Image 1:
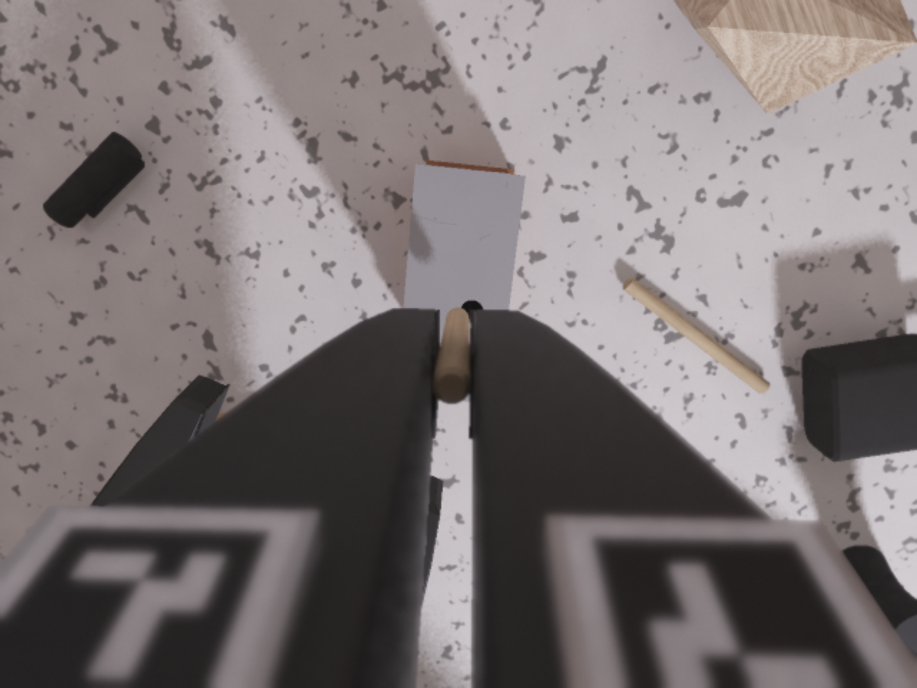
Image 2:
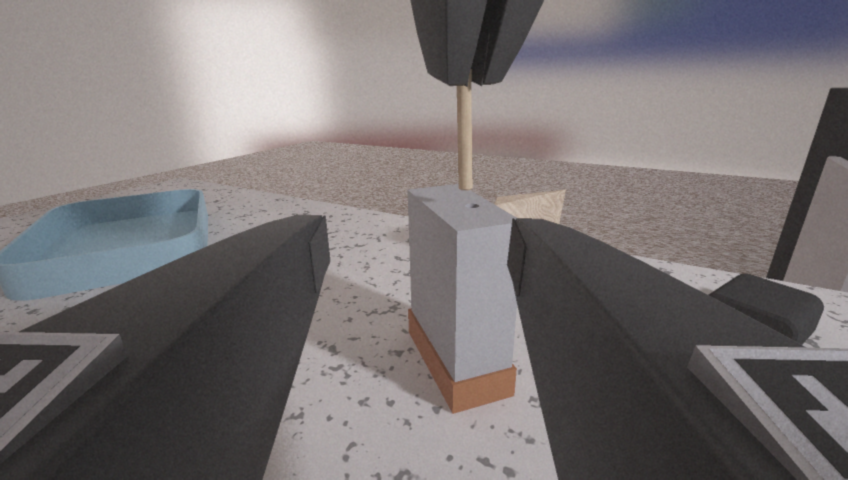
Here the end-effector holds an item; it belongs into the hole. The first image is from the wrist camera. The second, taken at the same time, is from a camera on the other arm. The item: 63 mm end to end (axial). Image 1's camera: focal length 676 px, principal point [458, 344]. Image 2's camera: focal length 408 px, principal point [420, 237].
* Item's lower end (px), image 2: [465, 189]
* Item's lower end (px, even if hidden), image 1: [457, 318]
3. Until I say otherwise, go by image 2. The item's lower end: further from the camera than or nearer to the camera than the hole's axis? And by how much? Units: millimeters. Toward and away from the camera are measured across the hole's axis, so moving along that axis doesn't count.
Nearer, 2 mm
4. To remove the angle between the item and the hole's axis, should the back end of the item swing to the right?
Yes
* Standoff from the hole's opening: 7 mm
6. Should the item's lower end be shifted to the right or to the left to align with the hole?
Right
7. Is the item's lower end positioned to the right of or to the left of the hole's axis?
Left
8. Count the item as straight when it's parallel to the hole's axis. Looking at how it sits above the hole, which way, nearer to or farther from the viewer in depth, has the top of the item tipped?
Away from the viewer
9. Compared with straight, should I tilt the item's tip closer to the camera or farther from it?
Farther from the camera.
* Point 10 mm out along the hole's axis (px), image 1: [472, 321]
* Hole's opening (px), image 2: [472, 205]
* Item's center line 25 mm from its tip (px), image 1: [455, 337]
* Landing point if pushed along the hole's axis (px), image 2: [465, 207]
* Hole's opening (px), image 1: [471, 311]
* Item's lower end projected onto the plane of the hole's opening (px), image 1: [457, 312]
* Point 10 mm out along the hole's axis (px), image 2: [473, 180]
